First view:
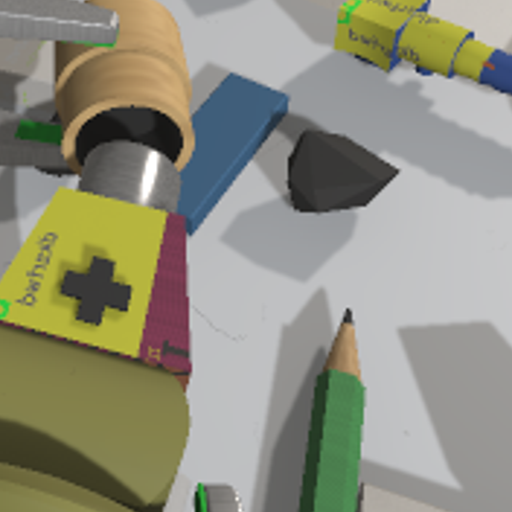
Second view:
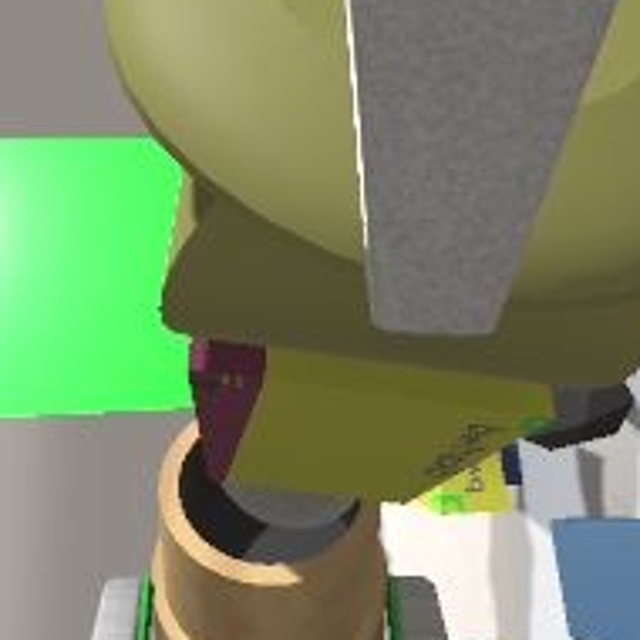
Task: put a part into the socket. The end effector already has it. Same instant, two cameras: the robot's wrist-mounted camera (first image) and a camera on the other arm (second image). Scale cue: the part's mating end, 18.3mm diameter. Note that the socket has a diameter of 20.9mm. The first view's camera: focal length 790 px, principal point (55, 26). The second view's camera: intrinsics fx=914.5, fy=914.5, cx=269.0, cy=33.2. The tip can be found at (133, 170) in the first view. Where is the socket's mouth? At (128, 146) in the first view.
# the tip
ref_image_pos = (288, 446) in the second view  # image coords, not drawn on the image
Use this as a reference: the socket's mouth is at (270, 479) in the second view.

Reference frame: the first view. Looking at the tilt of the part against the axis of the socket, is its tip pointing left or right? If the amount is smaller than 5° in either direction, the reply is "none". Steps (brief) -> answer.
Tip at (133, 170)
50 mm back along its center line: (62, 451)
If it were straight, that would be at (164, 443)
The difference has a component of 104.8 px left
At about 7.11 px/mm, that's 104.8 / 7.11 = 14.7 mm
Its tail end leans asin(14.7 / 50) = 17° that way, so its tip points right
=> right
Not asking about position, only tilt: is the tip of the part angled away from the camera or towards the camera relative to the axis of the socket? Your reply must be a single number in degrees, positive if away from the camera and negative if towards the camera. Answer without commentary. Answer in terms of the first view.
-7
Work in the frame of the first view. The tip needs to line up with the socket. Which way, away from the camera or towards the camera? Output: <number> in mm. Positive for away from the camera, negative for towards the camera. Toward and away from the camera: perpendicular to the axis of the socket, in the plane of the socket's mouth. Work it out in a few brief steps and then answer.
The first view: tip at (133, 170), socket at (128, 146)
The second view: tip at (288, 446), socket at (270, 479)
Let g be the gap along the axis, d the offset away from the first view's camera, and s the offset to the right in the first view
s ≈ 0.4 mm
In the first view it looks 4.6 mm out along the axis: 0.71 g + 0.7 d = 4.6
In the second view it looks 2.0 mm across the axis (right is positive): 0.99 d - 0.13 s = 2.0
Solving: g = 4.4 mm, d = 2.1 mm
=> -2.1
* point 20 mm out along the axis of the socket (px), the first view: (137, 230)
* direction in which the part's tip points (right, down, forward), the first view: [0.27, -0.69, 0.67]
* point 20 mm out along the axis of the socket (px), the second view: (272, 340)
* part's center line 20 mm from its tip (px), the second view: (323, 348)
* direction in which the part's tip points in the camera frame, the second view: [-0.15, 0.76, 0.63]
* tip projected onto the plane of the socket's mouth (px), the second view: (288, 475)
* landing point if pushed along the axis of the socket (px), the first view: (131, 153)
